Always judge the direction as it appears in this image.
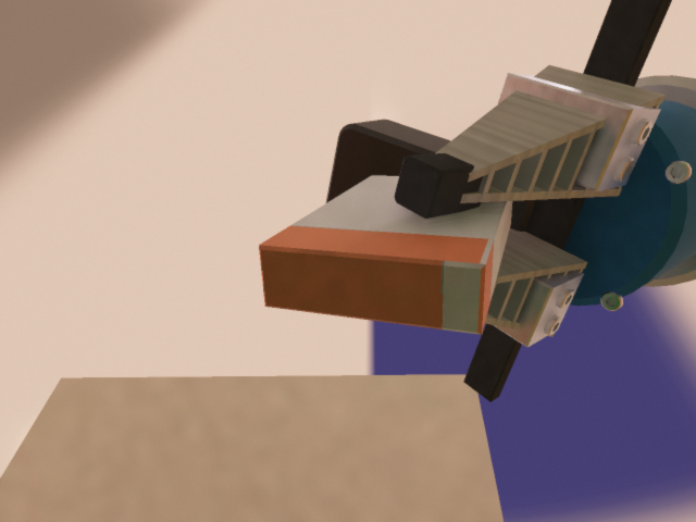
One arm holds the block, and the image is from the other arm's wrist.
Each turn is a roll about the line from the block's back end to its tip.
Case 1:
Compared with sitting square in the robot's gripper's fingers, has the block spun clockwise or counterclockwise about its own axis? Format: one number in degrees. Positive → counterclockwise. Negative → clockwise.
+15
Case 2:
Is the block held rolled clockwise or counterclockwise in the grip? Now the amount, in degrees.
15° counterclockwise
